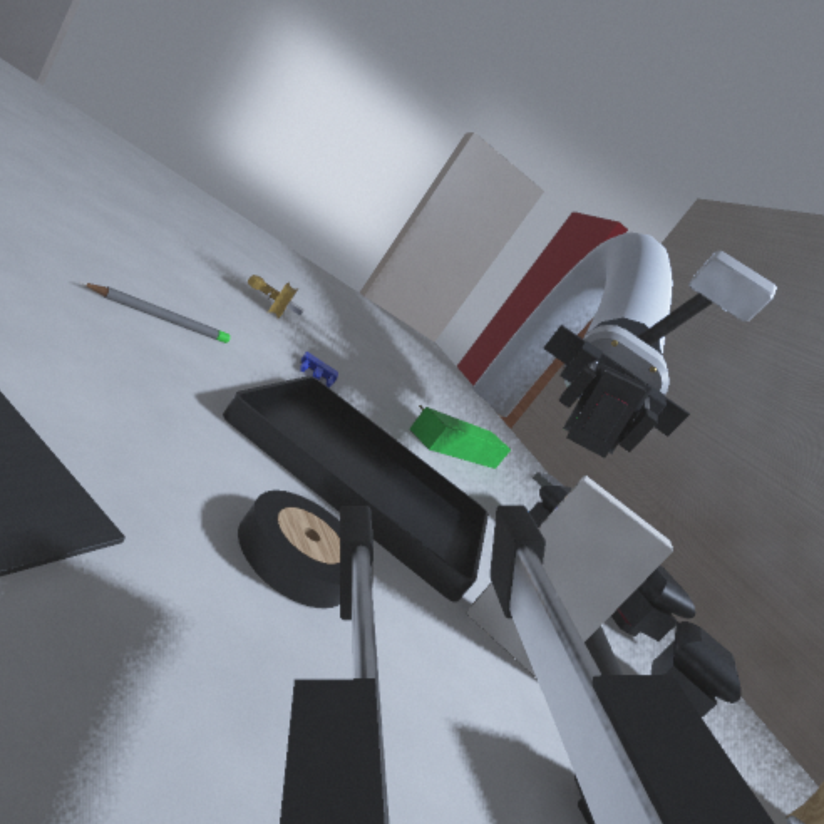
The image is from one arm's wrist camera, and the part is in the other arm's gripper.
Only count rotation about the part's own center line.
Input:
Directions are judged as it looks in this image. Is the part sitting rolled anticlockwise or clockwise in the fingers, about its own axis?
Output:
anticlockwise
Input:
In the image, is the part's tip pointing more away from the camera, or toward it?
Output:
toward
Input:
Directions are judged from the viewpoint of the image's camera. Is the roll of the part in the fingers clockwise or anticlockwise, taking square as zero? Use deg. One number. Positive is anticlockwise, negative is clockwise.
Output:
9.5
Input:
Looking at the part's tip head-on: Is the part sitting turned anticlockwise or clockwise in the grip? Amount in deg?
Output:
9.5° anticlockwise
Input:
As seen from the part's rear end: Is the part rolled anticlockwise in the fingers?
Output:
no
